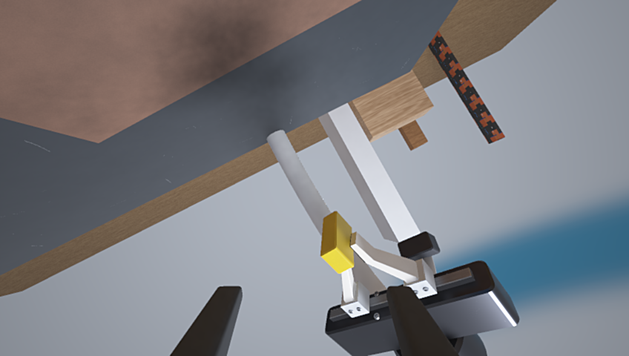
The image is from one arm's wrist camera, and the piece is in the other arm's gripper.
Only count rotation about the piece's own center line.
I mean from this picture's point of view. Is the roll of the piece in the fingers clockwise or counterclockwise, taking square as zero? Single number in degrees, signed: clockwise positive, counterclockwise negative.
-7.5
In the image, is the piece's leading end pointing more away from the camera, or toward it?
toward
